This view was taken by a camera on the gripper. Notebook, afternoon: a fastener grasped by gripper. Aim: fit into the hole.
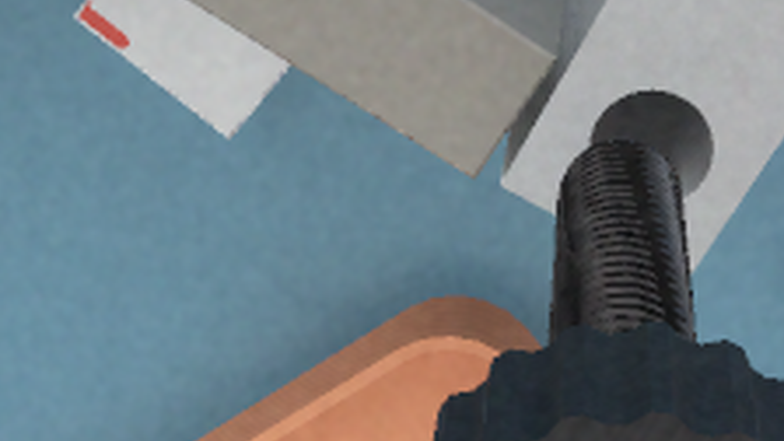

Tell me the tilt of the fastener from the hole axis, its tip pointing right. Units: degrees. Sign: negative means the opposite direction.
-1
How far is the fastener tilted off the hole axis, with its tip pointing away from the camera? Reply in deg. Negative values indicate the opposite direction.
1
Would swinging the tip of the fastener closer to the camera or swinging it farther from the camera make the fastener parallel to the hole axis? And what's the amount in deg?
1 degree closer
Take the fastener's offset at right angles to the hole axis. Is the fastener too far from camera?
Yes
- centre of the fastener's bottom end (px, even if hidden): [620, 195]
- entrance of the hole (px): [651, 150]
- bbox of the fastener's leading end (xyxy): [563, 141, 676, 247]
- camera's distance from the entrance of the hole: 21.2 cm
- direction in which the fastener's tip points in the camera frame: [0.01, -0.53, 0.85]
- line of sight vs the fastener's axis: 22 degrees
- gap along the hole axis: 11 mm
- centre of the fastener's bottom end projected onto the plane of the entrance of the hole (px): [620, 161]
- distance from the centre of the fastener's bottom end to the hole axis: 4 mm
